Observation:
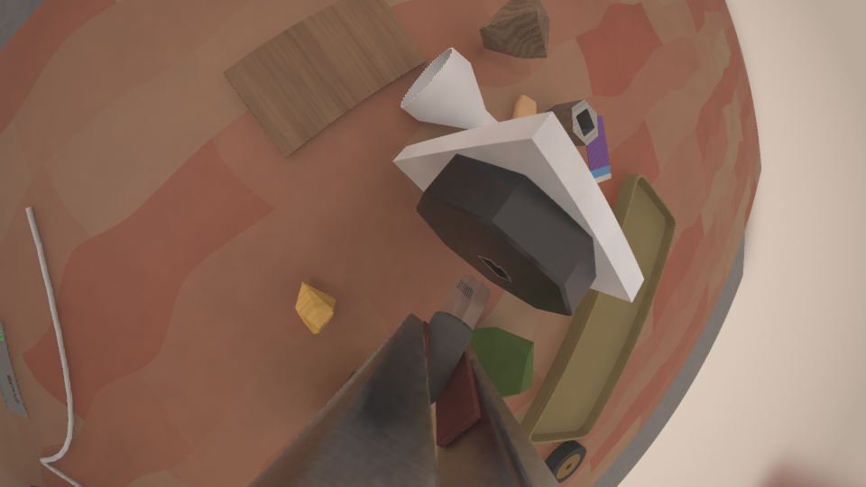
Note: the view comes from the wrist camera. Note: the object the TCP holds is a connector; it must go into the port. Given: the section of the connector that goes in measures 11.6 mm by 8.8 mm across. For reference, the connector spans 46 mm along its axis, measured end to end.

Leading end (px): [474, 284]
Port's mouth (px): [495, 268]
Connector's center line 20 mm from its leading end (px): [447, 335]
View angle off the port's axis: 78 deg
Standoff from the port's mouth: 9.0 mm
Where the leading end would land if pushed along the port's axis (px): [490, 263]
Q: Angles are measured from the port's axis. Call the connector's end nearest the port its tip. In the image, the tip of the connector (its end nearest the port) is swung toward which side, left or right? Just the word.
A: left
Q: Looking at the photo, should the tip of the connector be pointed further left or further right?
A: It should be pointed further right.
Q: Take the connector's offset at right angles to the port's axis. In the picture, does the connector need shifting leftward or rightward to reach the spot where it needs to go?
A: It needs shifting rightward.
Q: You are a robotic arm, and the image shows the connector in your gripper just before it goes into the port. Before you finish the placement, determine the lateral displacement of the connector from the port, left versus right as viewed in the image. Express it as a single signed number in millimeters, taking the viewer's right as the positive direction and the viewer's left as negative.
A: -2.4 mm
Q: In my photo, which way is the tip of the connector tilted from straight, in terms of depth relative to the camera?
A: Away from the camera
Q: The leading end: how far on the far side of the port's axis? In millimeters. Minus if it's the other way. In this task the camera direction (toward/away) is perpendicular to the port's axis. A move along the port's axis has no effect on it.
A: -1.9
